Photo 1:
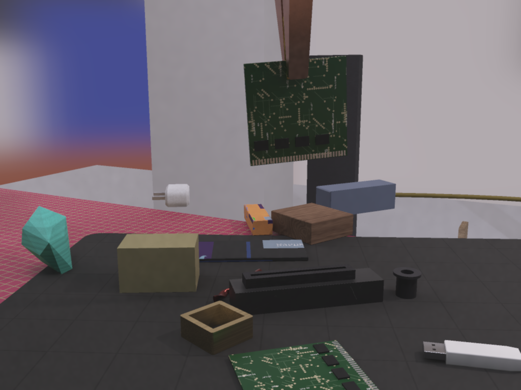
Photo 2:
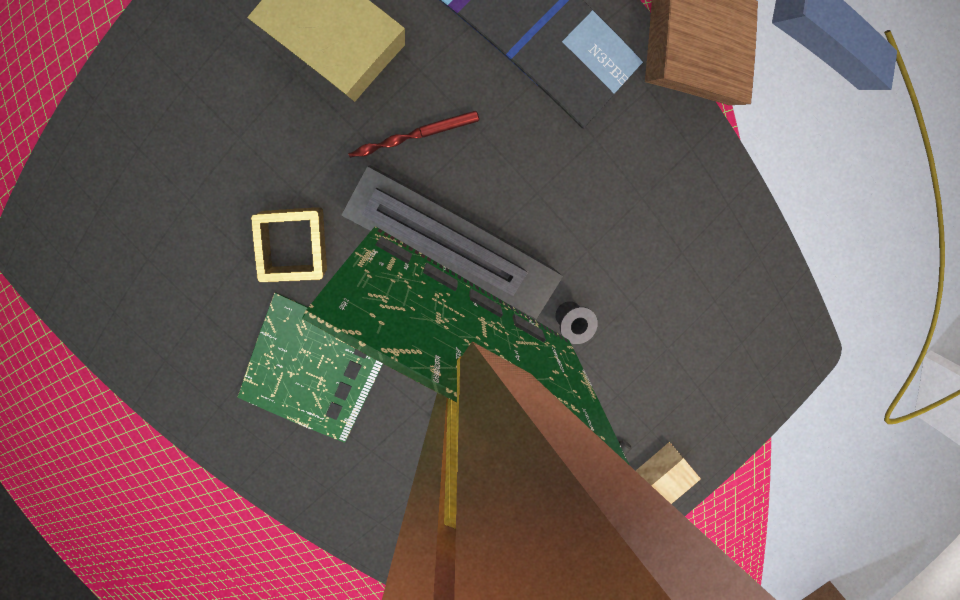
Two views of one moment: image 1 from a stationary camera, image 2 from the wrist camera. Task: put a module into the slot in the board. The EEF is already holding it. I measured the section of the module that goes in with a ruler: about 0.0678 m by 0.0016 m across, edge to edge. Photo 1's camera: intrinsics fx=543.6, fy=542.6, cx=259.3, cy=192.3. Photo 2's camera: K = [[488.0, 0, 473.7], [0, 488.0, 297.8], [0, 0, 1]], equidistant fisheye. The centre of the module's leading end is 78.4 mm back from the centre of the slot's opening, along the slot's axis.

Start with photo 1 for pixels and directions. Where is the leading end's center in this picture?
(299, 160)
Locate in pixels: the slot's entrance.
(299, 271)
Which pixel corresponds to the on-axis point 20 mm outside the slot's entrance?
(299, 244)
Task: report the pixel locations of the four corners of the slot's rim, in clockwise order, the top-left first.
(250, 274), (344, 266), (346, 268), (251, 276)
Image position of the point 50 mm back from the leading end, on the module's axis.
(296, 86)
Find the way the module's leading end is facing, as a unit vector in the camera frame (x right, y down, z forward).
[0.06, 0.95, 0.31]
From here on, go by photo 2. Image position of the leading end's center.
(475, 287)
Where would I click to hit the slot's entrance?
(446, 244)
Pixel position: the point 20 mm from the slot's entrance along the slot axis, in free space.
(450, 253)
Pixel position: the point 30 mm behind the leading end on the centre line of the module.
(479, 327)
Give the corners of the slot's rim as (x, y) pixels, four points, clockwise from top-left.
(379, 203), (513, 276), (510, 282), (376, 210)
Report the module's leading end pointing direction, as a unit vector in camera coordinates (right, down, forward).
[-0.03, -0.34, 0.94]
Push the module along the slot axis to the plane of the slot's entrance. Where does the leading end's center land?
(450, 237)
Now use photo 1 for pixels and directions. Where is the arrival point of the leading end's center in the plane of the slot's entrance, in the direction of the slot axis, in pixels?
(297, 269)
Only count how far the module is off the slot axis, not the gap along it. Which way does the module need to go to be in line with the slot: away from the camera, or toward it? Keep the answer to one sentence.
It needs to go toward the camera.
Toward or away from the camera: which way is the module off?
Away from the camera
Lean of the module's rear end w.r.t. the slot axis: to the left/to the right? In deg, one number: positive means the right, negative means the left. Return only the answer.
-3
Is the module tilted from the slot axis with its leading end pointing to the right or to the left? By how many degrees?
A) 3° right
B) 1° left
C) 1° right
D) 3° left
A
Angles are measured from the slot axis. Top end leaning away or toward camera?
toward
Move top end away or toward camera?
away
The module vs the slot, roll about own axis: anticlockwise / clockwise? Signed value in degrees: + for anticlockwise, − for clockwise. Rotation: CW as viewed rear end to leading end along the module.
-1
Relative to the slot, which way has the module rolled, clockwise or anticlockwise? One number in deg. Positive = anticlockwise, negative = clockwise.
-1
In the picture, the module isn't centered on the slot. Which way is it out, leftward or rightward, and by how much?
Leftward, 1 mm
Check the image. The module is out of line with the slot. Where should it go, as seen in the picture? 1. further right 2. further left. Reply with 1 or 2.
1
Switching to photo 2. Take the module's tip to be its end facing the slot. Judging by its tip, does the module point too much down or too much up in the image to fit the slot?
up
